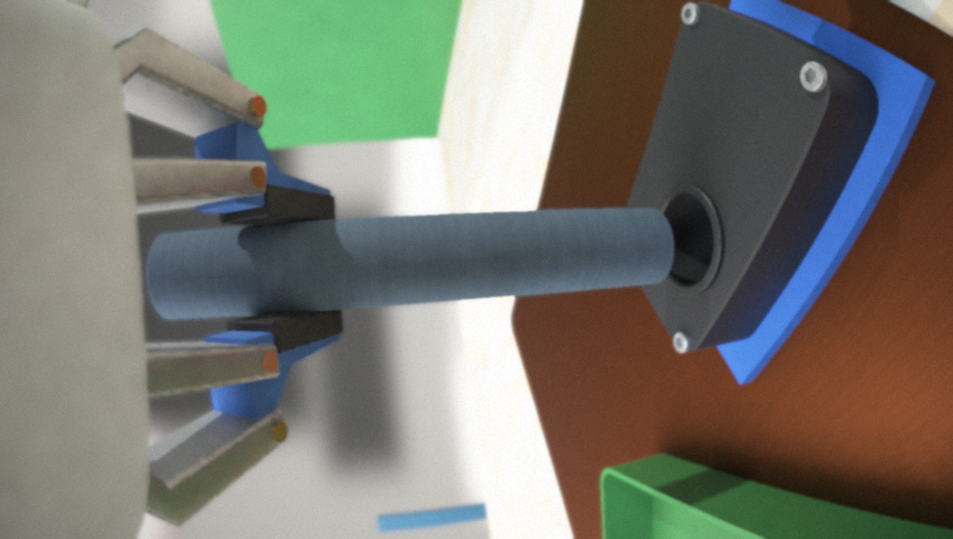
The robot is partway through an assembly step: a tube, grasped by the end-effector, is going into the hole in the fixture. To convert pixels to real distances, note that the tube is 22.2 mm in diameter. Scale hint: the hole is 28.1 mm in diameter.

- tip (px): (651, 245)
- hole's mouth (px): (682, 240)
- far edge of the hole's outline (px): (657, 241)
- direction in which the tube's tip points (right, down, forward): [0.98, -0.07, 0.21]
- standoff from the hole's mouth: 1.22 cm
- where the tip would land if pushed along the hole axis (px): (683, 244)
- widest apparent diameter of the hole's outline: 91 px
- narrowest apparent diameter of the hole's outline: 55 px
